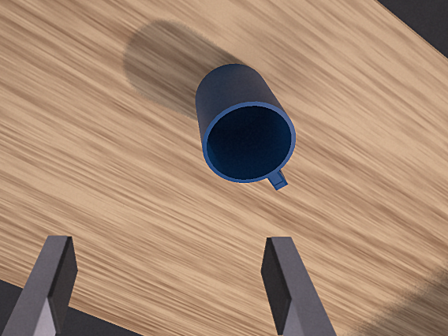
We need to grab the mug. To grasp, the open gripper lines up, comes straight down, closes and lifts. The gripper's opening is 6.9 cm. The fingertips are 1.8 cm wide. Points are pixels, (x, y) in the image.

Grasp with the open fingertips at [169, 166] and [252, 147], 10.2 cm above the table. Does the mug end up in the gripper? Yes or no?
No
